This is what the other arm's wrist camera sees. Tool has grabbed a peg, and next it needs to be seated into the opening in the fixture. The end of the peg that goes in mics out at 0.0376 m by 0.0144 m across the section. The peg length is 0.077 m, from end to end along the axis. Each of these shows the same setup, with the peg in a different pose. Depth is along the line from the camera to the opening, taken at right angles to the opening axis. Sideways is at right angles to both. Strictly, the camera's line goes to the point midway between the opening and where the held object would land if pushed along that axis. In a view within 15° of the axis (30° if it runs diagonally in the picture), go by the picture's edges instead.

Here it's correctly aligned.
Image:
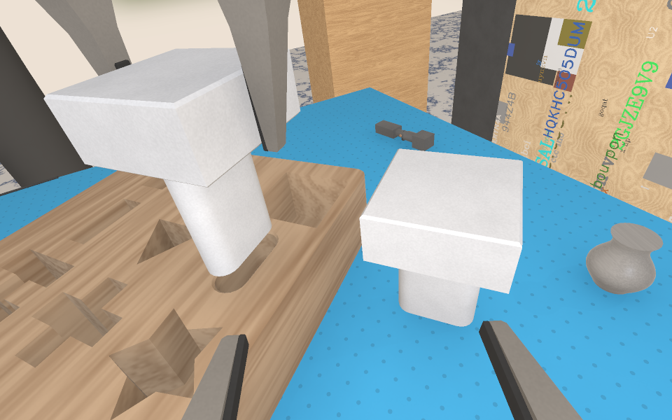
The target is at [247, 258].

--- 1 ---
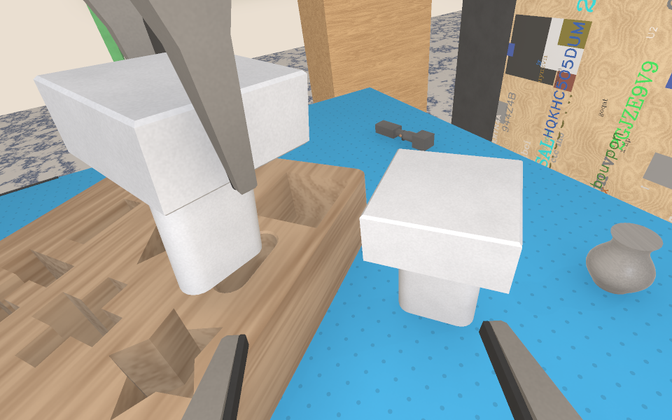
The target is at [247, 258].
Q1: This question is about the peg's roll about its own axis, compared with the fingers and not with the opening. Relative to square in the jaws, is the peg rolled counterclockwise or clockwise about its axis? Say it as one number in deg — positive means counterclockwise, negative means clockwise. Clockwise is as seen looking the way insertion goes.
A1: 16

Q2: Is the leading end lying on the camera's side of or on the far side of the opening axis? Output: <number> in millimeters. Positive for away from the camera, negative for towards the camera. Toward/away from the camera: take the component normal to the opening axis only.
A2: -9

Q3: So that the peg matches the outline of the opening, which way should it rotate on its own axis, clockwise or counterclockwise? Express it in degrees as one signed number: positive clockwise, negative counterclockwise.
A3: -13

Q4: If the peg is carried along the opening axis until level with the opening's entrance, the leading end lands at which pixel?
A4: [230, 280]

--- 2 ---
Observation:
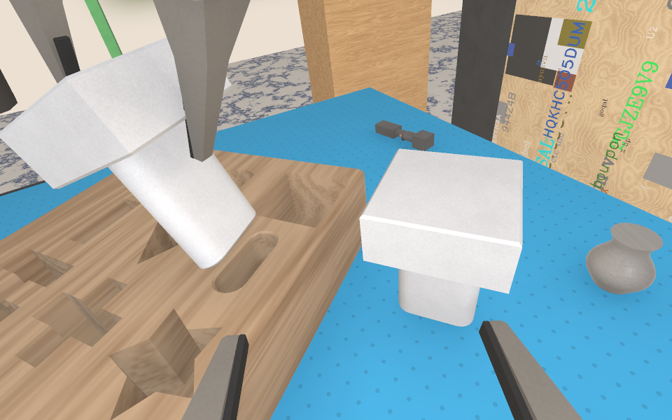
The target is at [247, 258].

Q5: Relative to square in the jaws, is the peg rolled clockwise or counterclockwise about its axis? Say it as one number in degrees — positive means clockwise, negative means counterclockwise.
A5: -7

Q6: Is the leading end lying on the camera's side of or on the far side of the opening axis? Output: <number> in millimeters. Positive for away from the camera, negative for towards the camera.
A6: 5

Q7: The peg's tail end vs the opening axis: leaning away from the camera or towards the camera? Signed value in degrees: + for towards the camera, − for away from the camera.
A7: -14

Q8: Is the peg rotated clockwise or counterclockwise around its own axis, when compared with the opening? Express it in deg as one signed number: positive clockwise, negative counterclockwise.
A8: -4

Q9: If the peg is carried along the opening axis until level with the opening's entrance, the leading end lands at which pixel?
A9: [237, 255]

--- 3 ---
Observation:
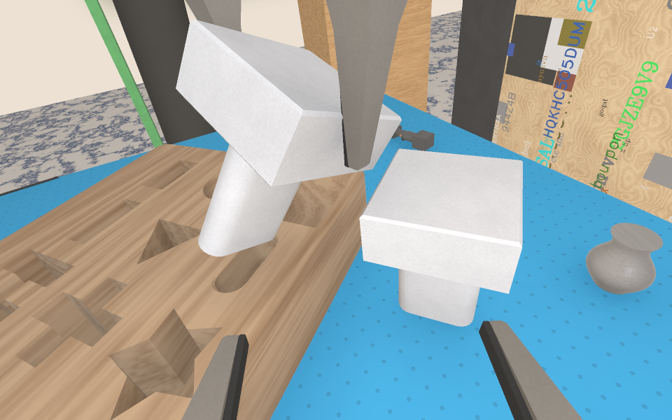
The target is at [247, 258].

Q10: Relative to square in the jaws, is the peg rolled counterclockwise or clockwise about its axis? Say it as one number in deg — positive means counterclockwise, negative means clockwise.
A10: 9

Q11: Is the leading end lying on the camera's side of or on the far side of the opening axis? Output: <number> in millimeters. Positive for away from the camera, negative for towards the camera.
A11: 0

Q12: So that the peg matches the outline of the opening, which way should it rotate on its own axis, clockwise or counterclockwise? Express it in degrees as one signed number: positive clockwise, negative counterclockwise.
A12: -19

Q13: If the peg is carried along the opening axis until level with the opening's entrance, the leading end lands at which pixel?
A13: [246, 258]

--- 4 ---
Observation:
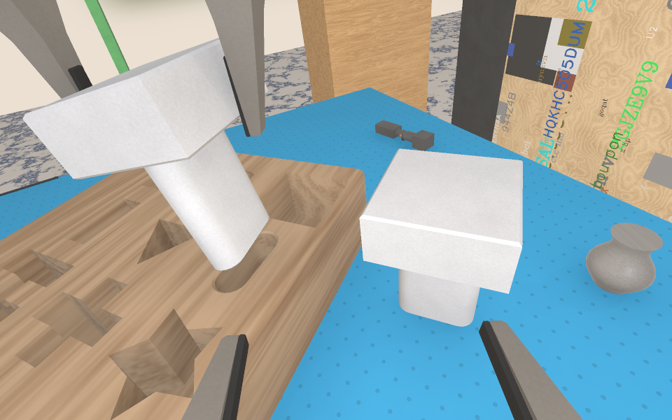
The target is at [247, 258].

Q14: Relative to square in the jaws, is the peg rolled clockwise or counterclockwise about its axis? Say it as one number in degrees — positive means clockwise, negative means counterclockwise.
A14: 8

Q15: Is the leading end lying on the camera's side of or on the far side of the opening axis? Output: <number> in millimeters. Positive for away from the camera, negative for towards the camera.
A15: 2

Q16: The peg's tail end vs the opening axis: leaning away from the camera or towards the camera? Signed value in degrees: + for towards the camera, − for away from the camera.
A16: -8

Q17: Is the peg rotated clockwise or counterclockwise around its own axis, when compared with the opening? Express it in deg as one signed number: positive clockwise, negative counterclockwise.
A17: -8

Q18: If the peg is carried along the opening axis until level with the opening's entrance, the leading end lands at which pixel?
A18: [249, 255]

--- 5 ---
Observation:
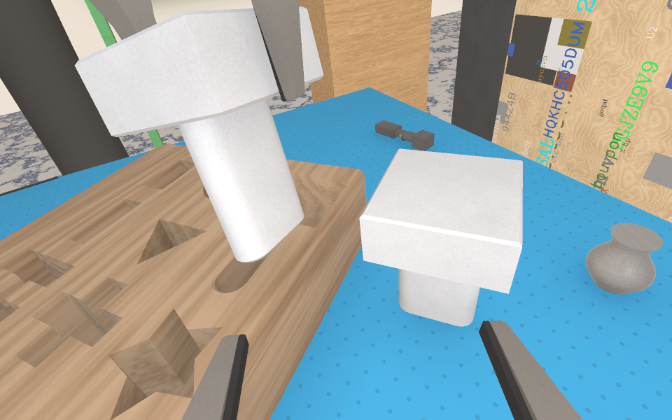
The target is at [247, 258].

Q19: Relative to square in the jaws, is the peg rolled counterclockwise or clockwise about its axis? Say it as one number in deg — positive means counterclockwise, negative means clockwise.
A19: 4

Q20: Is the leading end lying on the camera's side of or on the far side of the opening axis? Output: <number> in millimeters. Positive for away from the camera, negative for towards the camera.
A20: -14

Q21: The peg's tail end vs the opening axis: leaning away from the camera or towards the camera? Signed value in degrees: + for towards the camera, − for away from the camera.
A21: -15

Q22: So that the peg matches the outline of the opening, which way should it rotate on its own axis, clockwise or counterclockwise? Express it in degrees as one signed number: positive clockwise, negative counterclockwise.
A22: -2

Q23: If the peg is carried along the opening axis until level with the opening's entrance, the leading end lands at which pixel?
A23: [282, 267]

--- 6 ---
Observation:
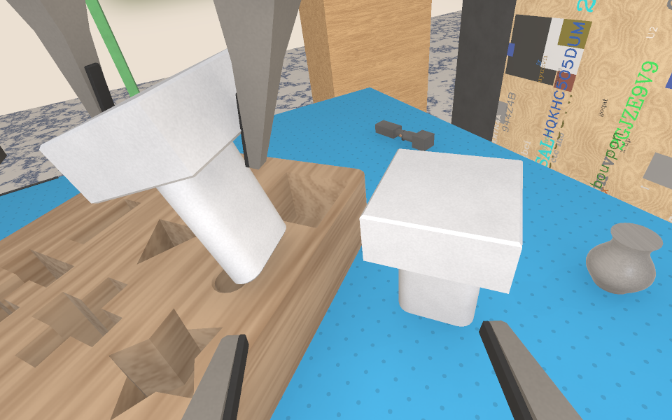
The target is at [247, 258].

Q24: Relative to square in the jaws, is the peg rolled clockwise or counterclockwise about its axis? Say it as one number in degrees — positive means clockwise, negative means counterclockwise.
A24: 0

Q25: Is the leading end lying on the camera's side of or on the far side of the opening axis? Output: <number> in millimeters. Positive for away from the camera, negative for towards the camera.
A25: -5

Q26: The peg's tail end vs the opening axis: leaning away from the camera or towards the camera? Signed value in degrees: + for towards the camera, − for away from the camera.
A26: -11

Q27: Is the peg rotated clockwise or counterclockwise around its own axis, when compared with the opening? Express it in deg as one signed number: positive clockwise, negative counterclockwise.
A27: -6

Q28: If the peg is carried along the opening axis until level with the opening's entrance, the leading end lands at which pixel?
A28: [265, 260]
